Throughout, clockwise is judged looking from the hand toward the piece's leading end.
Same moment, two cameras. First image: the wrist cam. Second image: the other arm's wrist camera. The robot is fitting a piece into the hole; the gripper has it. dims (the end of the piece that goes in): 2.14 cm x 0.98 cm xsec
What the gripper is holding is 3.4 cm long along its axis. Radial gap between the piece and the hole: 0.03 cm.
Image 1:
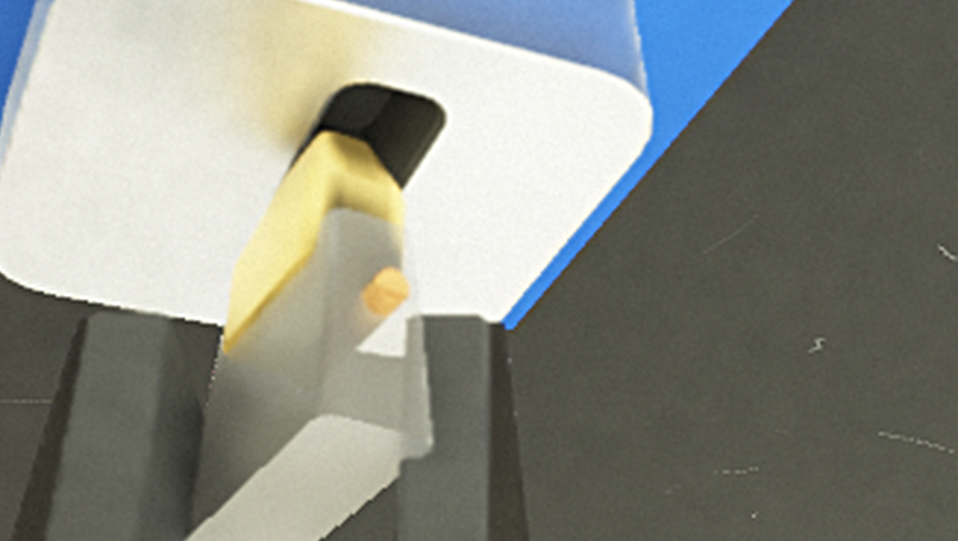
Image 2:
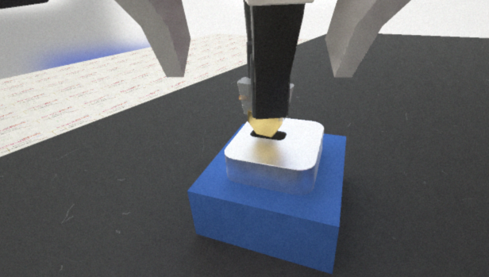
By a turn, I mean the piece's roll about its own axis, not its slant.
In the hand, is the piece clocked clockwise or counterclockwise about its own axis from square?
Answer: clockwise

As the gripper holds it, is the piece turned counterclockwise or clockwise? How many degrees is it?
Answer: 30 degrees clockwise
